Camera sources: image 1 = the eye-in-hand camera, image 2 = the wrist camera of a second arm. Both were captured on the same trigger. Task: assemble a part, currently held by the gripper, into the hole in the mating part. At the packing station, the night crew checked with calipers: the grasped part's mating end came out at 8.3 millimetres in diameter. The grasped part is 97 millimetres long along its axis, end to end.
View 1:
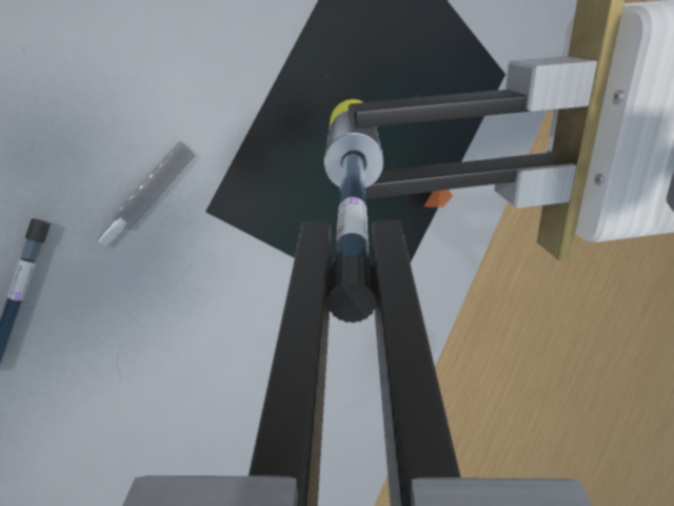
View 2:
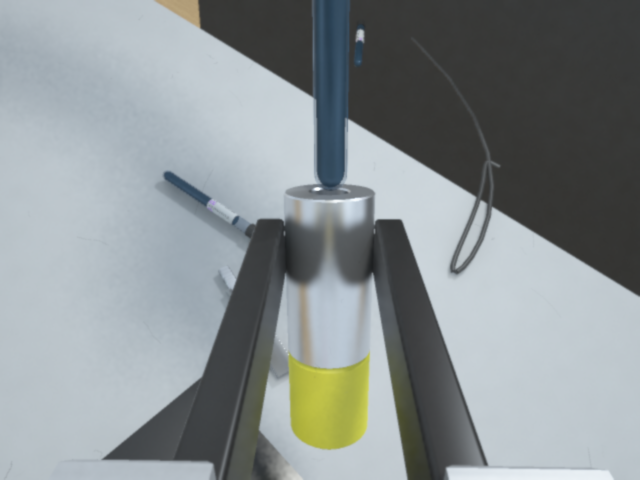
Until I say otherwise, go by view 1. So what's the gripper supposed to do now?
It's lined up and straight, so guide it straight in.
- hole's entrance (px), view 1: x=353, y=162
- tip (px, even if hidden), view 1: x=352, y=162
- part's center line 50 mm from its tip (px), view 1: x=352, y=212
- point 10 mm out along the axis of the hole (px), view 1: x=354, y=170
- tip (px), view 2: x=330, y=190
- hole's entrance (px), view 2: x=329, y=191
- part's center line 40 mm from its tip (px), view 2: x=330, y=17
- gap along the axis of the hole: 0 mm
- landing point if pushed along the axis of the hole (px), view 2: x=330, y=190
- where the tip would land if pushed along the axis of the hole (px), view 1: x=352, y=162
